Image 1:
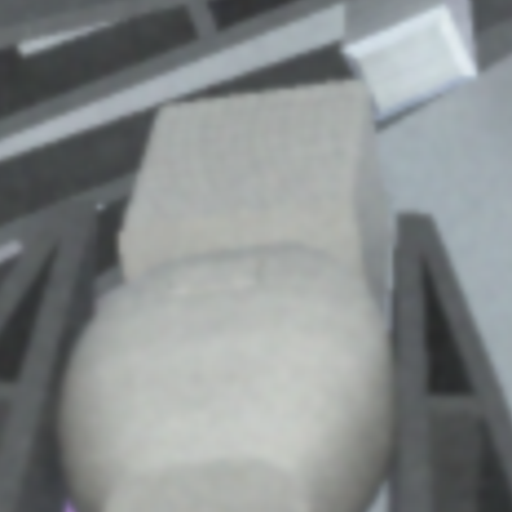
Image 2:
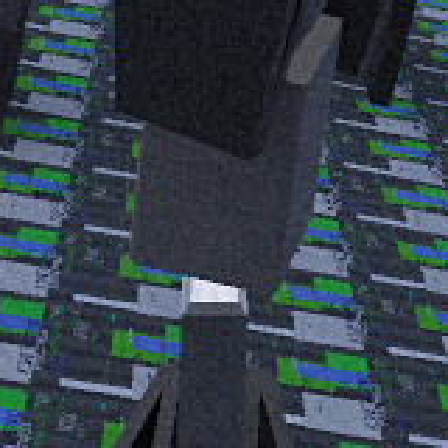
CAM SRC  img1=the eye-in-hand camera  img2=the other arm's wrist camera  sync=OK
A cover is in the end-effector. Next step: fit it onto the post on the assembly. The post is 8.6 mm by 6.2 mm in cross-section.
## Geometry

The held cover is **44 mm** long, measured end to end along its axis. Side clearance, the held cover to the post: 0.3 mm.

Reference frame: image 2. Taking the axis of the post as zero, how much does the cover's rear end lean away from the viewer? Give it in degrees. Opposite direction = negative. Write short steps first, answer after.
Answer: Leading end at (223, 237)
10 mm back along its center line: (237, 134)
If it were straight, that would be at (227, 130)
The difference has a component of 3.3 px toward the viewer
At about 4.44 px/mm, that's 3.3 / 4.44 = 0.7 mm
Its rear end leans asin(0.7 / 10) = 4° that way, so its leading end points away from the viewer
So: -4

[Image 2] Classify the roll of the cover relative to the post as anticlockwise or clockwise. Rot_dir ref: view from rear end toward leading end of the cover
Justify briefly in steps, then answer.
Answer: Across its leading end, its midline runs from (152, 221) to (295, 254)
Matched to the post, that would run from (148, 230) to (297, 244)
So it's rolled about 15° clockwise
So: Clockwise

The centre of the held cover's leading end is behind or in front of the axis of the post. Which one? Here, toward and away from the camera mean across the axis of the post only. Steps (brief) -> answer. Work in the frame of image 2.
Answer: Image 2: leading end at (223, 237), post at (214, 285)
Image 1: leading end at (275, 174), post at (409, 66)
Let g be the gap along the axis, d the offset away from image 2's camera, and s the offset to the right in image 2
s ≈ 0.6 mm
In image 2 it looks 4.1 mm out along the axis: 0.89 g + 0.46 d = 4.1
In image 1 it looks -9.8 mm across the axis (right is positive): 0.93 d + 0.37 s = -9.8
Solving: g = 10.2 mm, d = -10.8 mm
So: In front

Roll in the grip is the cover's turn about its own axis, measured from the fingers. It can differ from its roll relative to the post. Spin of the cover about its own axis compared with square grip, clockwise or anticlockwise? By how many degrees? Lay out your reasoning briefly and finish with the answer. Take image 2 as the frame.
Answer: Across its leading end, its midline runs from (152, 221) to (295, 254)
Square in the fingers, that would run from (158, 214) to (291, 261)
So it's rolled about 12° anticlockwise
So: Anticlockwise, 12°

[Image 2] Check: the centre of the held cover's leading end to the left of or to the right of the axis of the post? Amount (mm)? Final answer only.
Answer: Right, 0.6 mm

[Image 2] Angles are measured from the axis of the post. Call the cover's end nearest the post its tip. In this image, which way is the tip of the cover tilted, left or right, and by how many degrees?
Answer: Left, 5 degrees

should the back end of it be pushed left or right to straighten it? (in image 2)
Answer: left
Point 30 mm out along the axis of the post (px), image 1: (412, 205)
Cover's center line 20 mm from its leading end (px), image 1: (249, 312)
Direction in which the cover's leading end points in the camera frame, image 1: [0.01, -0.23, 0.97]
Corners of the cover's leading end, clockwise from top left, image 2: (177, 183), (314, 214), (275, 299), (124, 263)
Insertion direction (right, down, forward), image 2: [-0.05, 0.96, 0.29]
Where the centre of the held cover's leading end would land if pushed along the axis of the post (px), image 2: (219, 342)
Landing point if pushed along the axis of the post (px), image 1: (282, 129)

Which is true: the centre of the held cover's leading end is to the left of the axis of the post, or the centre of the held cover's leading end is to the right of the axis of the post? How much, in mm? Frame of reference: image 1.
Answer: Left, 9.4 mm

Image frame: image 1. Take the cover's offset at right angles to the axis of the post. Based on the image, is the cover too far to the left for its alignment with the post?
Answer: Yes

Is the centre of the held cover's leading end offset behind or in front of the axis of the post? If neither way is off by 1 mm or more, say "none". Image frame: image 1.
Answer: Behind
